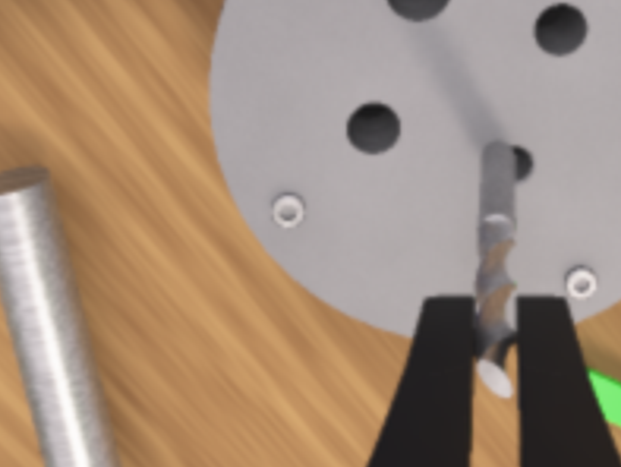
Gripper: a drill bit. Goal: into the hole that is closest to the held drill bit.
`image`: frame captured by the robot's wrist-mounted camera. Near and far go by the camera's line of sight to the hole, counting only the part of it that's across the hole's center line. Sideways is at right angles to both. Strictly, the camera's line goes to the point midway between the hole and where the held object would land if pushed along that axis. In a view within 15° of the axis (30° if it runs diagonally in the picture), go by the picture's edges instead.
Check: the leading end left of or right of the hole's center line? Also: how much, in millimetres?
Left, 1.9 mm

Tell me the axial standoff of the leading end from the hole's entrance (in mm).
0.5 mm

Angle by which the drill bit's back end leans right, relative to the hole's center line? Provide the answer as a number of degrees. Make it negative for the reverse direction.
-7.5

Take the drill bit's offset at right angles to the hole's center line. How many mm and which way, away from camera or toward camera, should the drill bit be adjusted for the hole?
3.2 mm away from the camera.

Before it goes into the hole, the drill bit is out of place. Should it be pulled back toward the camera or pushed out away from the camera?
Pushed out

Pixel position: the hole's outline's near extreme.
(507, 149)

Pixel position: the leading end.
(498, 155)

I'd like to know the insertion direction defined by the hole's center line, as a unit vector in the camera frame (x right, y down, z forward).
[-0.14, -0.24, 0.96]

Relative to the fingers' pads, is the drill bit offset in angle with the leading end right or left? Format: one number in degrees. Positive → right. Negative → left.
+0.4

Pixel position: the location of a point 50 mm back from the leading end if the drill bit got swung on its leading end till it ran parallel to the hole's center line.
(547, 277)

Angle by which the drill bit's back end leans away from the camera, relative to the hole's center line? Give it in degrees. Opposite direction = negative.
-4.2

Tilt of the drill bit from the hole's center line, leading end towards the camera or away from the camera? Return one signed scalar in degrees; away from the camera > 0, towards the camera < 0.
+4.2

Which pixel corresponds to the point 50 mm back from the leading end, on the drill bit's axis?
(496, 272)

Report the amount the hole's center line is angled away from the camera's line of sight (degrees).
22.8 deg

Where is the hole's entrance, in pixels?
(513, 165)

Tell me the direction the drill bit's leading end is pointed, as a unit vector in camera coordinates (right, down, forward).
[0.01, -0.22, 0.97]

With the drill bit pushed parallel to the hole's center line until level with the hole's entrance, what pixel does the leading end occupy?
(497, 154)
